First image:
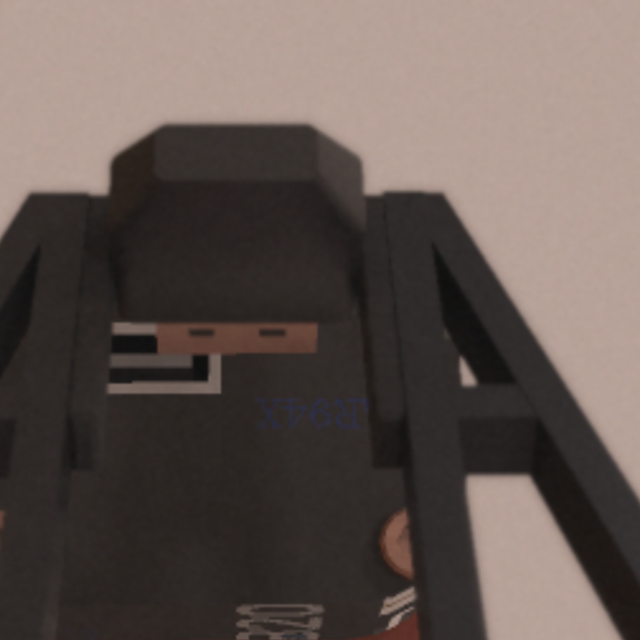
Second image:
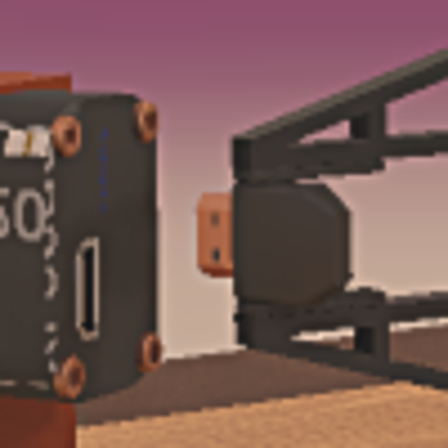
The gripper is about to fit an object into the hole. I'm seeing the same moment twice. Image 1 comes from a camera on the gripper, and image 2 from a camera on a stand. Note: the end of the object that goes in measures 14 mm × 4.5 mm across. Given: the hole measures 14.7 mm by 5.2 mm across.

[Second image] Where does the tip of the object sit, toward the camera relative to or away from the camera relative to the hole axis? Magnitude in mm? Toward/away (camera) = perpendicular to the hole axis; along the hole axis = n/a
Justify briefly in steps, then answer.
The second image: tip at (203, 234), hole at (86, 290)
The first image: tip at (236, 332), hole at (136, 358)
Let g be the gap along the axis, d the offset away from the second image's camera, and s the offset downward in the second image
s ≈ -10.9 mm
In the second image it looks 19.2 mm out along the axis: 0.86 g + 0.52 d + 0.01 s = 19.2
In the first image it looks 0.8 mm out along the axis: 0.33 g - 0.89 d + 0.31 s = 0.8
Solving: g = 20.7 mm, d = 3.0 mm
Answer: away, 3.0 mm
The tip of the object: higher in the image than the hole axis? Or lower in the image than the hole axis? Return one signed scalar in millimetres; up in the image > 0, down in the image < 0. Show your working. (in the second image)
Tip at (203, 234), hole at (86, 290)
Gap along the axis ≈ 20.7 mm
Pushed straight in, it lands at (99, 227)
Its miss has a component of 63.3 px up in the image
Scale that way ≈ 5.83 px/mm
Offset = 63.3 / 5.83 = 10.9 mm
Answer: 10.9
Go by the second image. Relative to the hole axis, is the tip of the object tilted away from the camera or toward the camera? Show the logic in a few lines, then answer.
If it were straight, the object would be seen about 61° from end-on
It's seen about 53° from end-on
Its rear end leans 61 - 53 = 8° toward the camera, so its tip points away from the camera
Answer: away
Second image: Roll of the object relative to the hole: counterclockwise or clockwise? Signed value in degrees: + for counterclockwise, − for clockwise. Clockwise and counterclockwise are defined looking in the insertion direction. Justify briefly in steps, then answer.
Across its tip, its midline runs from (202, 193) to (204, 275)
Matched to the hole, that would run from (202, 193) to (204, 275)
So it's rolled about 0°
Answer: 0
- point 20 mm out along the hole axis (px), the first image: (124, 286)
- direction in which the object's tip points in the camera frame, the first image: [-0.02, 0.52, 0.85]
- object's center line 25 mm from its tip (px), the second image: (322, 245)
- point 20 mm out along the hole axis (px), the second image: (187, 297)
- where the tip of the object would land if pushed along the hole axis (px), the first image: (237, 402)
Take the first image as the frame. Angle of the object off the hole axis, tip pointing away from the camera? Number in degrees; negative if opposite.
-8
